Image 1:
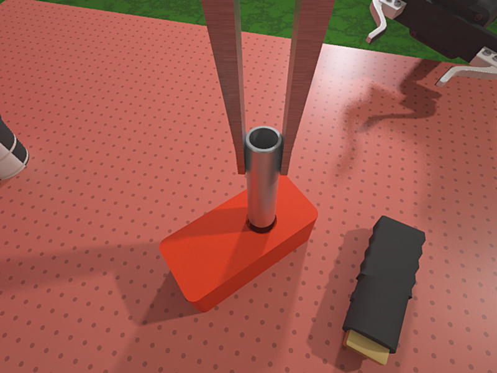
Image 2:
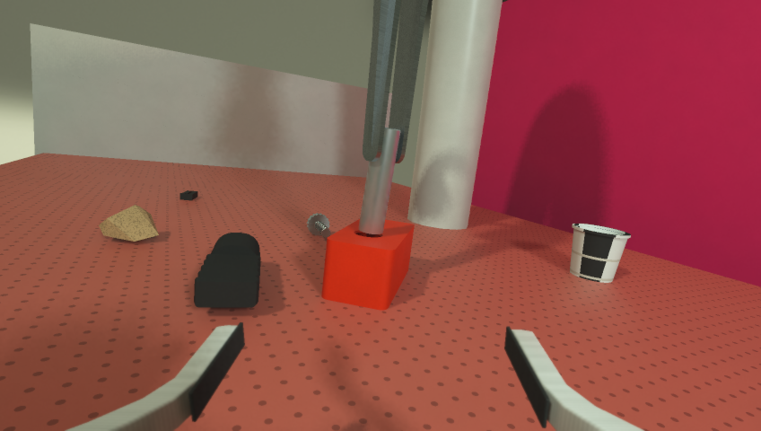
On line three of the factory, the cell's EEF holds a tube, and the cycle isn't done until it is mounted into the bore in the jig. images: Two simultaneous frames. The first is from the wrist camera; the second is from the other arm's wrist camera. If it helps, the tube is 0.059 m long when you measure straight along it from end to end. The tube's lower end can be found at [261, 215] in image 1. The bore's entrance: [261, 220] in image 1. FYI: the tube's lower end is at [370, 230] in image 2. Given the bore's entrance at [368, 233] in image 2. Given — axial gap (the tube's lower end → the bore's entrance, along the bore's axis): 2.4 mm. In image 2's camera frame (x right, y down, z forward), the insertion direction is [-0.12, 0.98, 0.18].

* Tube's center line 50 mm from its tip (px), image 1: [263, 153]
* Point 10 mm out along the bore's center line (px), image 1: [261, 211]
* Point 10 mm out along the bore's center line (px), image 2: [370, 216]
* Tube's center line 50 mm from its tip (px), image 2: [385, 143]
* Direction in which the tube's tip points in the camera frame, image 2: [-0.17, 0.96, 0.24]
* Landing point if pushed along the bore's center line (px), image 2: [370, 234]
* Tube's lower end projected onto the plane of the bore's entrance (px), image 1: [261, 217]
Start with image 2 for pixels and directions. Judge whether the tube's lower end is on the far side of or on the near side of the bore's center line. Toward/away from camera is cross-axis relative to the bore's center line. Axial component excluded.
Near side
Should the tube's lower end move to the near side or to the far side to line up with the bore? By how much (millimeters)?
Far side, 1.3 mm
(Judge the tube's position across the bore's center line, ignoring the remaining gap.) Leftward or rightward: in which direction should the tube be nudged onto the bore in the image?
Leftward
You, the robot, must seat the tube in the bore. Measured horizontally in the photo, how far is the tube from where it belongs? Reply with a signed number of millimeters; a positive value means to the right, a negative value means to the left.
+1.1 mm
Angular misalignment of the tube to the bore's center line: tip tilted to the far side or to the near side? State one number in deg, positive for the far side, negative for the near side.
3
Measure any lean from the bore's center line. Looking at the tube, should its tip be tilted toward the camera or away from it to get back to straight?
toward
